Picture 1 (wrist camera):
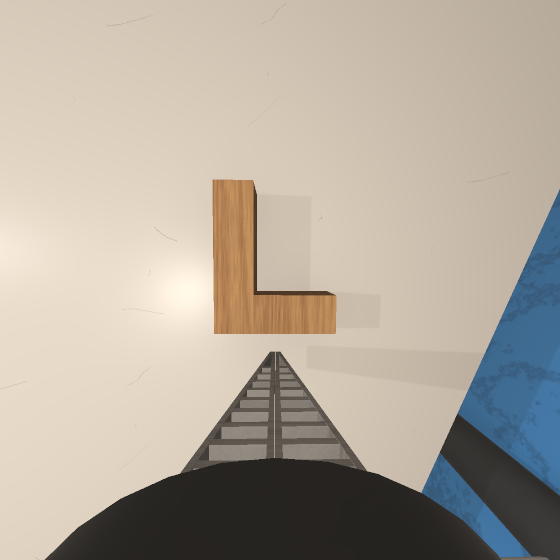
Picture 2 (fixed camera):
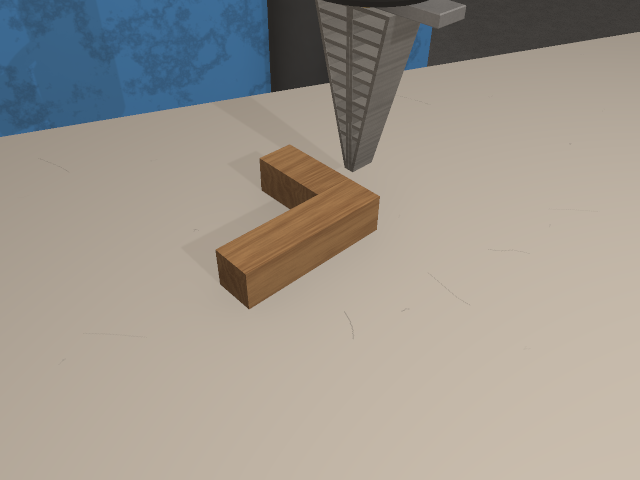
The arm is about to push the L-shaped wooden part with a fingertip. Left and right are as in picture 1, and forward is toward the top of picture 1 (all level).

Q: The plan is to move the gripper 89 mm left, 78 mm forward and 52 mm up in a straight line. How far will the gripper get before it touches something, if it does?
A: All the way
